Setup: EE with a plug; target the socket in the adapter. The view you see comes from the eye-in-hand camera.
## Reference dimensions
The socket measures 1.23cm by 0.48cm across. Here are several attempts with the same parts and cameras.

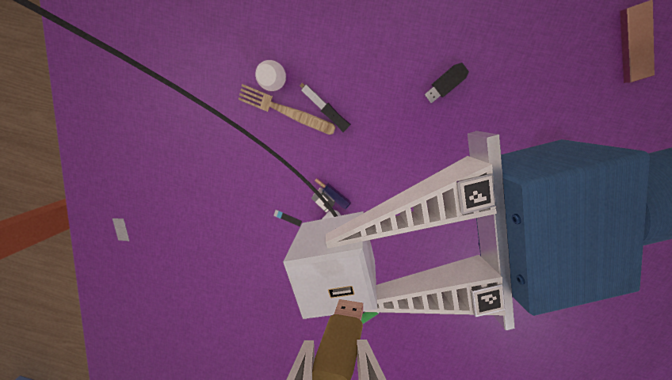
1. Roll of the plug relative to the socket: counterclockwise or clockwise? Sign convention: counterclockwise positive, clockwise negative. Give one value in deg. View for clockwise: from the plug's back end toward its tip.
-14
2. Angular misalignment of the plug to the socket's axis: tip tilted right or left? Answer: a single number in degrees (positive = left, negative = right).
-8
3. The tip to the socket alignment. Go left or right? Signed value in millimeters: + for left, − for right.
6
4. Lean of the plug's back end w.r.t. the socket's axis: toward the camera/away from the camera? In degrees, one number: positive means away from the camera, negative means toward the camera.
-1

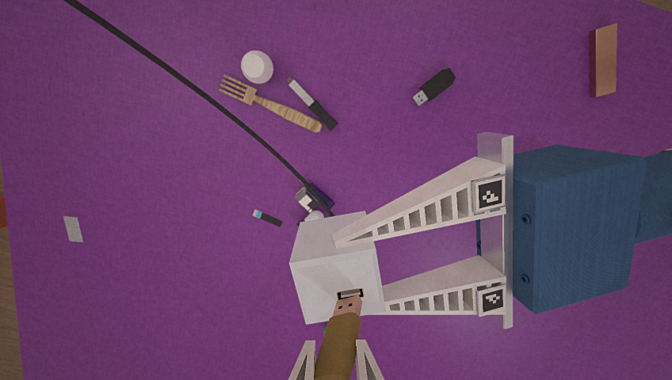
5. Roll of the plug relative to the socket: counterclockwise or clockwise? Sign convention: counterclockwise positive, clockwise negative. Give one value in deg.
17
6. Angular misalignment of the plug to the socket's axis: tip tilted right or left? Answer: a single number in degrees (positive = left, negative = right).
-13
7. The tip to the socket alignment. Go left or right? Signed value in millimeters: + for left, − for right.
-1
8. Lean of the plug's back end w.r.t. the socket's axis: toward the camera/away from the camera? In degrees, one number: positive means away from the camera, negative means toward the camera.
3

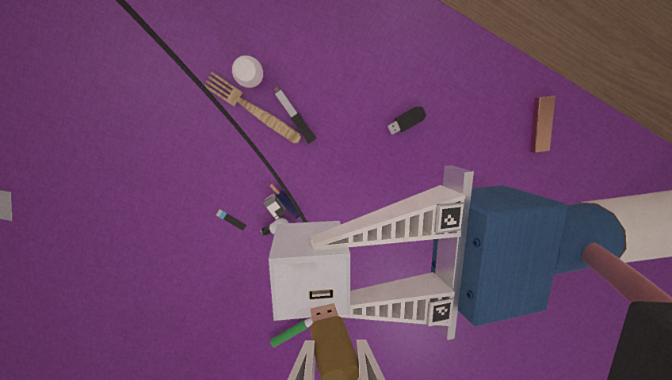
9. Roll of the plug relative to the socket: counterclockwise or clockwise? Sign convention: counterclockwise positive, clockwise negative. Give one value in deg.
5
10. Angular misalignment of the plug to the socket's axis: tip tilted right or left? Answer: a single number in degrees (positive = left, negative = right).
6
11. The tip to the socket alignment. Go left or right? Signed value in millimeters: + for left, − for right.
0
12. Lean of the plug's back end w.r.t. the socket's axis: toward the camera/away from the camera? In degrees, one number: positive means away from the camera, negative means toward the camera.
-4

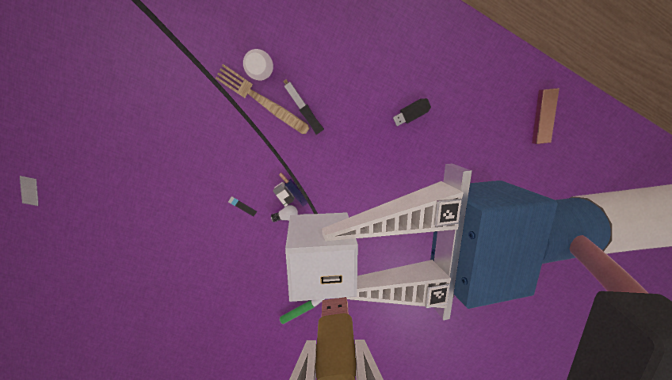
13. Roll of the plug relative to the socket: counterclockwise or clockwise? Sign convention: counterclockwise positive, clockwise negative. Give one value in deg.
9
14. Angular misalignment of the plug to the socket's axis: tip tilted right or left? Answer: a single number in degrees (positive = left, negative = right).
-5
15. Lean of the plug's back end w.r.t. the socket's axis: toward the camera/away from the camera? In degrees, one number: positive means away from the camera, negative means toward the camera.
0

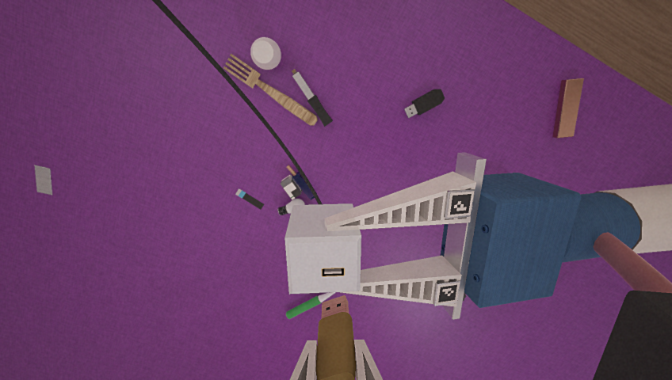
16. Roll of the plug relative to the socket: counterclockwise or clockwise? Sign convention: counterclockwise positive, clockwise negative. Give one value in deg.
21
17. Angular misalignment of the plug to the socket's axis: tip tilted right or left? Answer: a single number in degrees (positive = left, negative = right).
-2
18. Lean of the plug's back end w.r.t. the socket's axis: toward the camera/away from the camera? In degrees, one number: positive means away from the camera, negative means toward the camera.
0

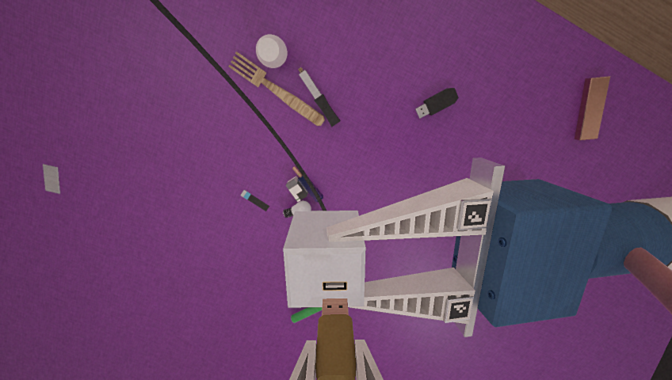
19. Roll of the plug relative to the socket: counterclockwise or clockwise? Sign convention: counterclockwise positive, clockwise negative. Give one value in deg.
0
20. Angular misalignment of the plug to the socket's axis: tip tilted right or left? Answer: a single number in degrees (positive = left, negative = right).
0
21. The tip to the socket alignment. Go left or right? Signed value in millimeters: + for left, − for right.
0
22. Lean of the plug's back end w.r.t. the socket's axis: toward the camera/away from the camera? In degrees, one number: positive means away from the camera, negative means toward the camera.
0
